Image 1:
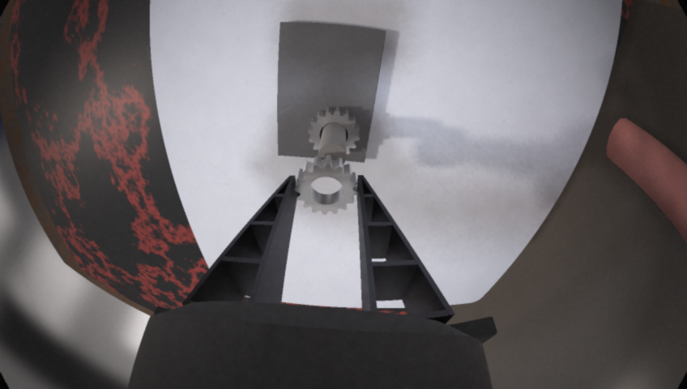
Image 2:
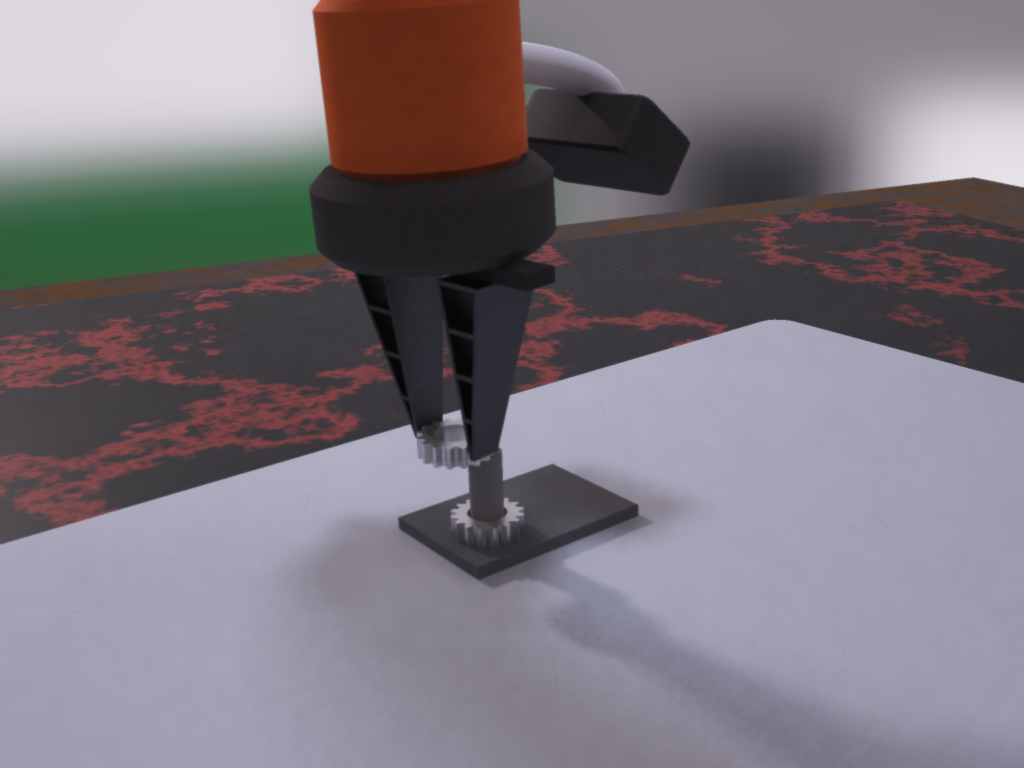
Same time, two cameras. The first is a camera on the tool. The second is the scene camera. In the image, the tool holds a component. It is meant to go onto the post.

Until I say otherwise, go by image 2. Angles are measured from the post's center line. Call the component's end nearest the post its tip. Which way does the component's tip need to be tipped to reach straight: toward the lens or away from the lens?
Toward the lens, by 2°.
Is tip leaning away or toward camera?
away
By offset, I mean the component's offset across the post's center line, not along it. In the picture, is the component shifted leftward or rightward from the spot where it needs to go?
It's shifted leftward.
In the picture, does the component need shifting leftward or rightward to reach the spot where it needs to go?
It needs shifting rightward.
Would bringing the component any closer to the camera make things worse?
Yes
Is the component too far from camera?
No
